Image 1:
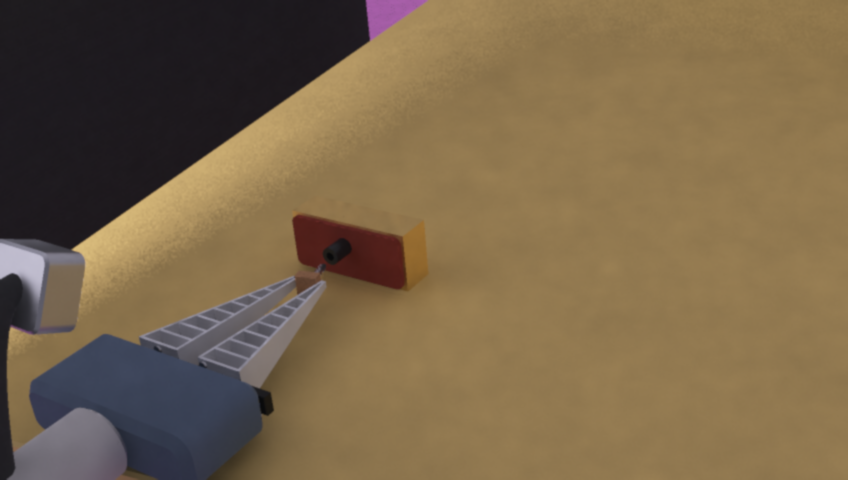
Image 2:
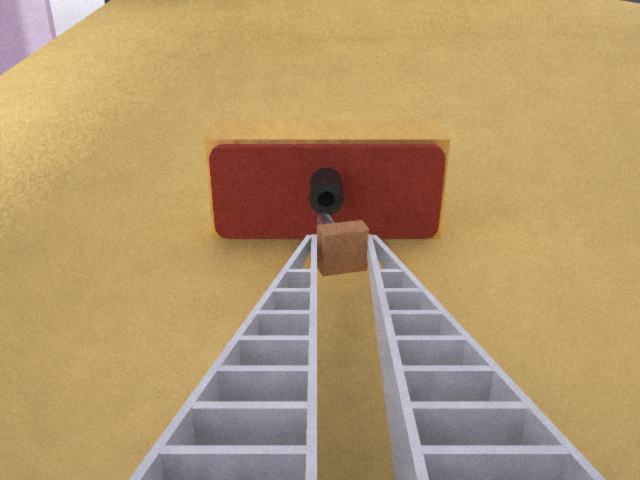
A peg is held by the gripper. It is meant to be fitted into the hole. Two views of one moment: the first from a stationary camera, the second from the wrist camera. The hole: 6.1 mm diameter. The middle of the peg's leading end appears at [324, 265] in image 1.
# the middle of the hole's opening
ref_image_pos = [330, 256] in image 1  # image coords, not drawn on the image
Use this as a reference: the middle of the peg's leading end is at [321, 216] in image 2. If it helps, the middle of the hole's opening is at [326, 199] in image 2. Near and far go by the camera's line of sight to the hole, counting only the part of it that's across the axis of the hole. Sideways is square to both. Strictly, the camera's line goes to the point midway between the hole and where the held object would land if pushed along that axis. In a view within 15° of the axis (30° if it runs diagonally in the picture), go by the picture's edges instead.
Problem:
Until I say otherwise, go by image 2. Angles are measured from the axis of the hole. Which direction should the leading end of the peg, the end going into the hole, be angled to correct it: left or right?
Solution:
right
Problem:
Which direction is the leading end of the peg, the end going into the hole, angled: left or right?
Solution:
left
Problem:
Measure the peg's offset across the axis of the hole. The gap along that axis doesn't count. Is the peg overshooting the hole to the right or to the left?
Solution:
left
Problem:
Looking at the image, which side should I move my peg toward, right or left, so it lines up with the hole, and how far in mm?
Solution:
Right, 2 mm
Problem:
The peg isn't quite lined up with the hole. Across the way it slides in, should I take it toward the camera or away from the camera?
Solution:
toward
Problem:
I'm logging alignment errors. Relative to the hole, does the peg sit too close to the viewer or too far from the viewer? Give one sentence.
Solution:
It sits too far from the viewer.
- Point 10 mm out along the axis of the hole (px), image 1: [320, 263]
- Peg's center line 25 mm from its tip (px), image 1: [308, 284]
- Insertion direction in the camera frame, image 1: [0.54, -0.43, 0.73]
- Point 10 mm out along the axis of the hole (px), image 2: [326, 211]
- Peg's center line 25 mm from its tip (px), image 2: [342, 248]
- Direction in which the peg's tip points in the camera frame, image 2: [-0.25, -0.43, 0.87]
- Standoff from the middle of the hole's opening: 5 mm
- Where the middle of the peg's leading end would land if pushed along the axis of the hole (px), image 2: [321, 210]
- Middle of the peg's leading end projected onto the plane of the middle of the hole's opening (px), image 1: [328, 261]
